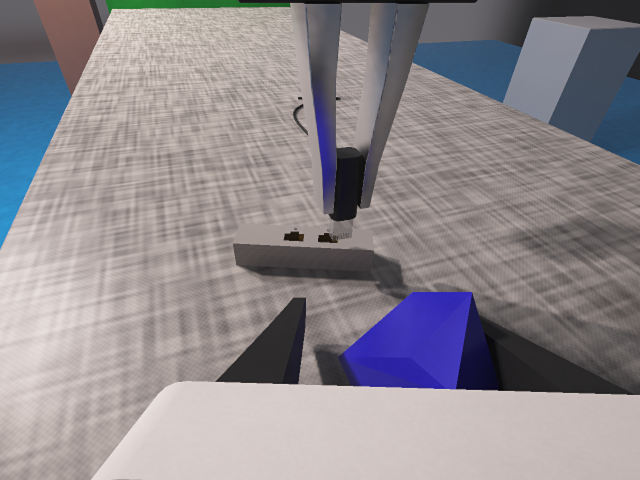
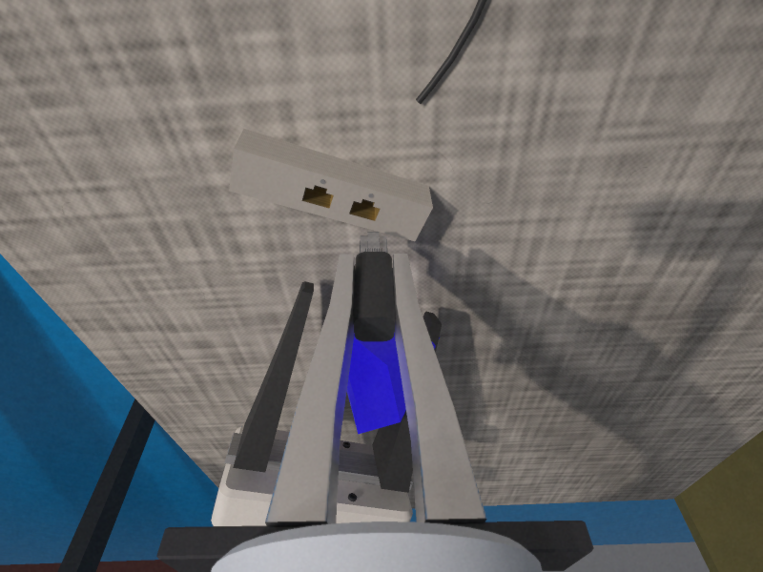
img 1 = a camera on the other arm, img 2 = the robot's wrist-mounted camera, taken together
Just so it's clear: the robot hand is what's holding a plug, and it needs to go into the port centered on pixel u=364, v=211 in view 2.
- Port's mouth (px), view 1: x=328, y=238
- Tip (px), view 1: x=340, y=236
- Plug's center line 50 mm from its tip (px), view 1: x=345, y=154
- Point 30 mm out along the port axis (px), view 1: x=330, y=197
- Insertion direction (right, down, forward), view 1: [-0.03, 0.77, 0.63]
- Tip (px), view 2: x=373, y=241
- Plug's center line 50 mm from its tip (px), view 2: x=374, y=327
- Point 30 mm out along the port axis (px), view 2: x=363, y=256
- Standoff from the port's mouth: 9.0 mm
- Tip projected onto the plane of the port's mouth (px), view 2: x=373, y=229
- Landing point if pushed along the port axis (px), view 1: x=339, y=248
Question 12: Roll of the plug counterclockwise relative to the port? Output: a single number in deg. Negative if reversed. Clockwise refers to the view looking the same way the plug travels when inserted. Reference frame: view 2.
+19
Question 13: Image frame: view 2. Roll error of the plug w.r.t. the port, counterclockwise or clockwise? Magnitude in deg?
Counterclockwise, 19°
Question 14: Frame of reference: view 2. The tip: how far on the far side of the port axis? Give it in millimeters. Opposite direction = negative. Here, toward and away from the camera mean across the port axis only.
+9.8
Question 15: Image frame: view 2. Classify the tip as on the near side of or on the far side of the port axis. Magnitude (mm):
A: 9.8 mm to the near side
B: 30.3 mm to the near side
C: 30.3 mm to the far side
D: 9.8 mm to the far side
D
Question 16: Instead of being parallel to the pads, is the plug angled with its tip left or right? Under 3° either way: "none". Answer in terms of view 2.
none
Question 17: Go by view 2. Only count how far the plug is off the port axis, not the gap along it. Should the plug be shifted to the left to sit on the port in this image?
Yes
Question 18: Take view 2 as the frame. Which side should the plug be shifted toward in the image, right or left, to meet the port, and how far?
Left, 3.9 mm
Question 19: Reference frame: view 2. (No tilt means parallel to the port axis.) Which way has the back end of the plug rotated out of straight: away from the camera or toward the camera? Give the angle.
Toward the camera, 3°
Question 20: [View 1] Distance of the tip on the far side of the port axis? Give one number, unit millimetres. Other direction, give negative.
-7.8
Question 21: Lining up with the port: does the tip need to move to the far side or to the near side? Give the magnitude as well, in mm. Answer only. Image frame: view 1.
Far side, 7.8 mm
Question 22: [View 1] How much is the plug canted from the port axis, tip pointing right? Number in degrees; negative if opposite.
+1
